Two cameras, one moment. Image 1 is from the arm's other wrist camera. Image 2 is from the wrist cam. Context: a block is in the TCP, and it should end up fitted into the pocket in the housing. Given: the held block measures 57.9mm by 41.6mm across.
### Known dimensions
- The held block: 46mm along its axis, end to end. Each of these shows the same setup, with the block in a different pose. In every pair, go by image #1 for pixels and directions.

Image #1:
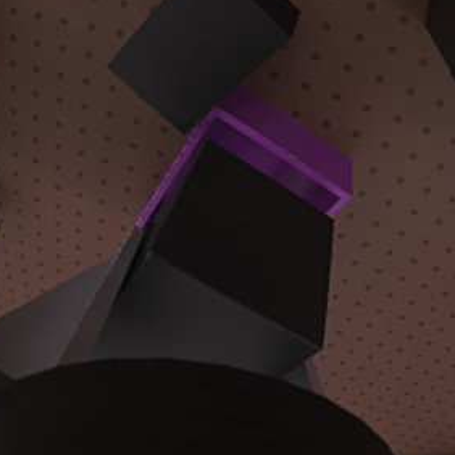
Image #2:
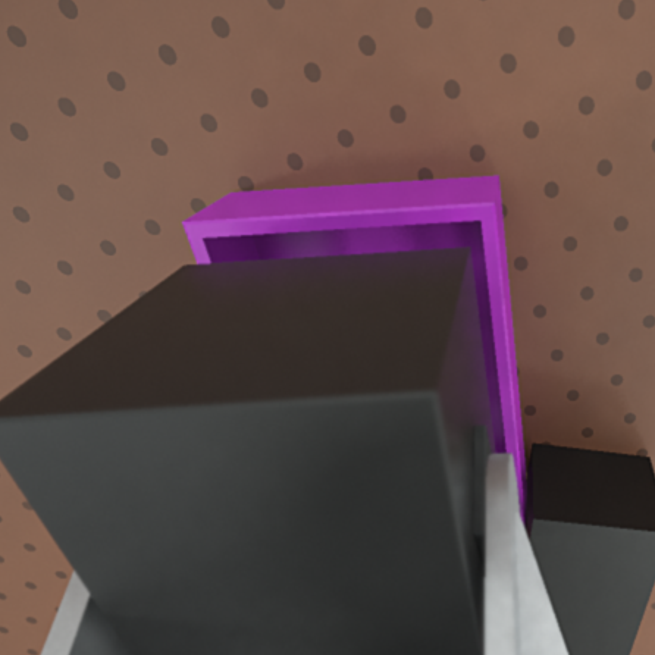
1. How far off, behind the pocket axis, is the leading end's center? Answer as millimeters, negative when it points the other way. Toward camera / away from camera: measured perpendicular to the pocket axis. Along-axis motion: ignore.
0.0
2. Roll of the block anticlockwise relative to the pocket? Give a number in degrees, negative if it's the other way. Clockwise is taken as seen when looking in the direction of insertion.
0
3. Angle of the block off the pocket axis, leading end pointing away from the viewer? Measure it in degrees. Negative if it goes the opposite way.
0
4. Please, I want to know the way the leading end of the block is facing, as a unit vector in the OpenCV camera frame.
[0.22, -0.63, 0.74]

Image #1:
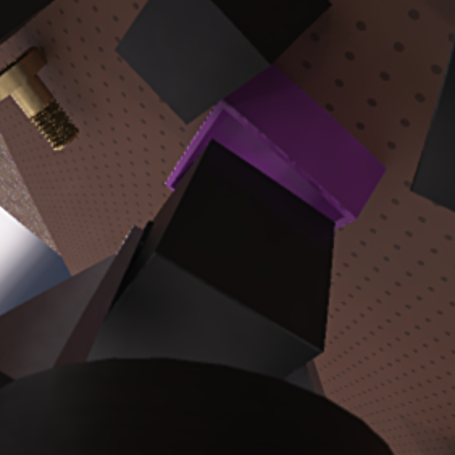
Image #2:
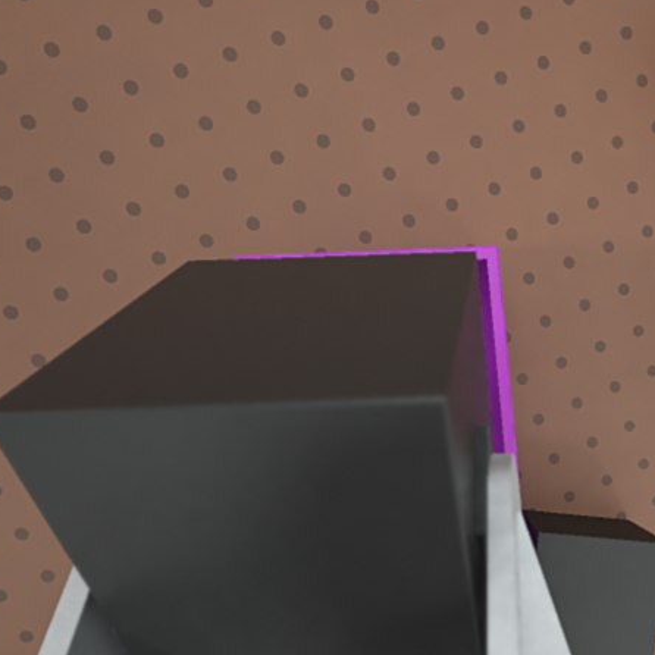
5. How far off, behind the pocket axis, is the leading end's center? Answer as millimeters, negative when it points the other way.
0.2
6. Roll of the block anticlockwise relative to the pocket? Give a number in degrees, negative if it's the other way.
0
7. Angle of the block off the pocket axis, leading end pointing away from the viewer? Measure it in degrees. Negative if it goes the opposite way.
26
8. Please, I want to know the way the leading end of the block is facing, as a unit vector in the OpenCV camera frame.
[0.22, -0.63, 0.74]

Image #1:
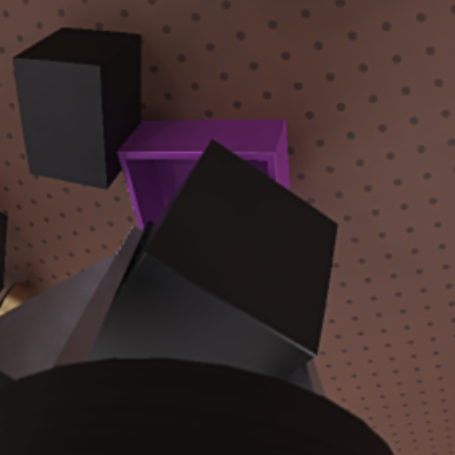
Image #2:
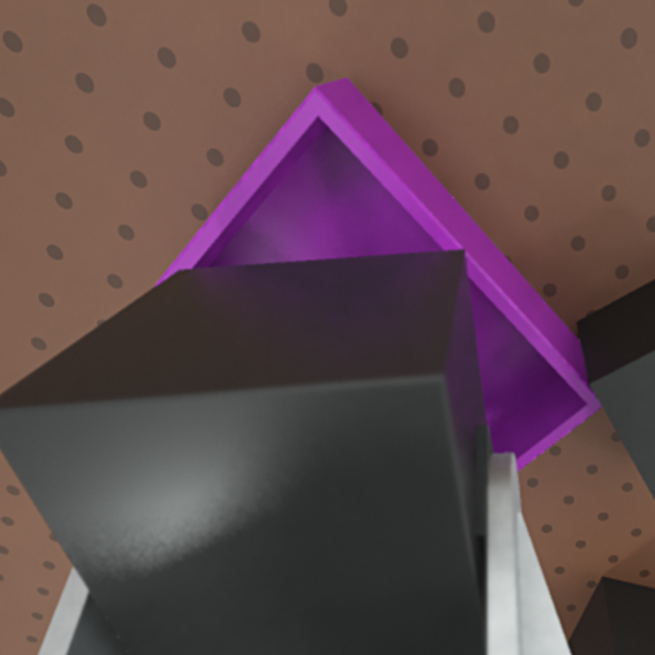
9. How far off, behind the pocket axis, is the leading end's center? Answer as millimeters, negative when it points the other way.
-8.1
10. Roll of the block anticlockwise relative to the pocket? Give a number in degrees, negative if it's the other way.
-38
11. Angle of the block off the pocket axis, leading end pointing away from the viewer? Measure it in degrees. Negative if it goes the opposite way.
-1
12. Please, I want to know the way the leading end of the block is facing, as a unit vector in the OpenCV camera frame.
[0.26, -0.63, 0.73]
